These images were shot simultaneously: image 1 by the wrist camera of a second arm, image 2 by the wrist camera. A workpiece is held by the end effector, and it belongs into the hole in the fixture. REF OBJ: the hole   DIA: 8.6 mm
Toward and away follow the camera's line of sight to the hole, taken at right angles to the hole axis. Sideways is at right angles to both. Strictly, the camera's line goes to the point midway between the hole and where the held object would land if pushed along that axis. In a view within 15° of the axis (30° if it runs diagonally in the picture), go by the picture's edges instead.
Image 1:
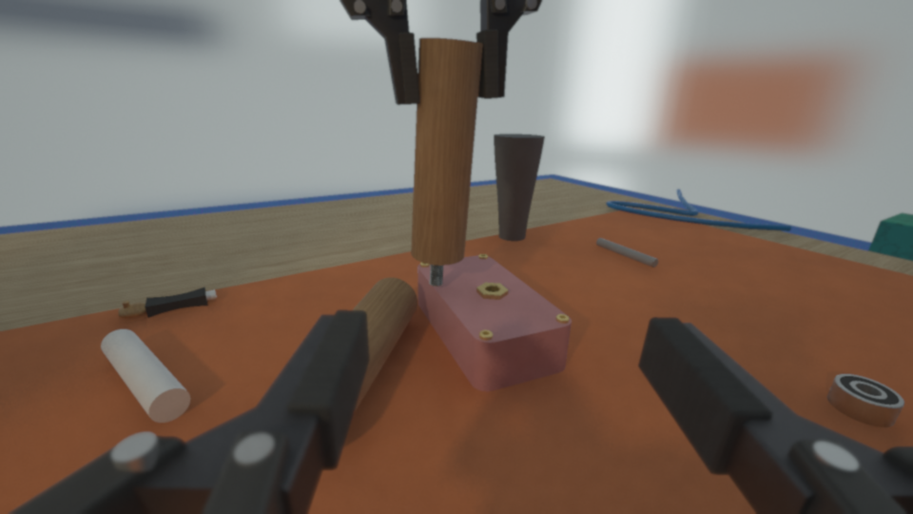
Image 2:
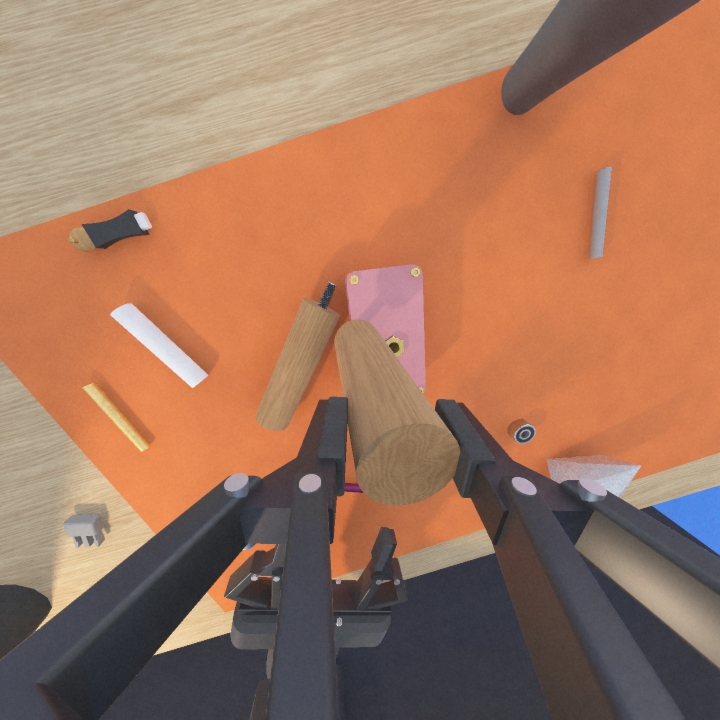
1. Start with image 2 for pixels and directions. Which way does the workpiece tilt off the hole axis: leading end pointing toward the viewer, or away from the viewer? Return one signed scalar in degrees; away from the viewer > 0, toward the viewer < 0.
-4
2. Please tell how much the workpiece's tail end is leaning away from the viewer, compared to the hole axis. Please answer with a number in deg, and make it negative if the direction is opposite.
+4
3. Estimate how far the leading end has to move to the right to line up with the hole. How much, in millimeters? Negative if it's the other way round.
+19.7
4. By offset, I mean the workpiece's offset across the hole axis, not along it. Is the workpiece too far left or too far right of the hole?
left
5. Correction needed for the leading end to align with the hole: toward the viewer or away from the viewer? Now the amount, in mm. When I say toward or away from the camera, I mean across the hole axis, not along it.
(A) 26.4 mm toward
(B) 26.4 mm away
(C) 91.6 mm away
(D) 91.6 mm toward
B
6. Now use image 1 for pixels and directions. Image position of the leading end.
[435, 283]
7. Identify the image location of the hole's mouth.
[492, 288]
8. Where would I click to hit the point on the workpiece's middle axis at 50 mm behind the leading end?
[441, 200]
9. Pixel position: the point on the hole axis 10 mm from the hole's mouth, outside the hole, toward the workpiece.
[493, 272]
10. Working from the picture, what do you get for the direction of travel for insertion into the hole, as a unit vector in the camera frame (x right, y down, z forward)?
[-0.02, 0.94, 0.35]
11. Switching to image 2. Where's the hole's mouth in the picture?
[393, 348]
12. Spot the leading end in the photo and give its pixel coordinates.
[353, 333]
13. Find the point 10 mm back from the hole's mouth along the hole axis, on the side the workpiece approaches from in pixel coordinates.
[397, 352]
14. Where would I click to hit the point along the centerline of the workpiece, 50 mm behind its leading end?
[364, 359]
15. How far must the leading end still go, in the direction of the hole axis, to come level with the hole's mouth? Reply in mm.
0.7 mm
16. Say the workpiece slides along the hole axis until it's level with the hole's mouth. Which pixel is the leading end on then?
[353, 333]
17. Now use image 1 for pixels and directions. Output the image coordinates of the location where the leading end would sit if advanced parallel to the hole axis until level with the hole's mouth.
[435, 284]
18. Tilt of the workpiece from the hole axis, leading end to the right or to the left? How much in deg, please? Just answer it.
Left, 3°
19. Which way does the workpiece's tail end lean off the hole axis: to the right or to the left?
Right
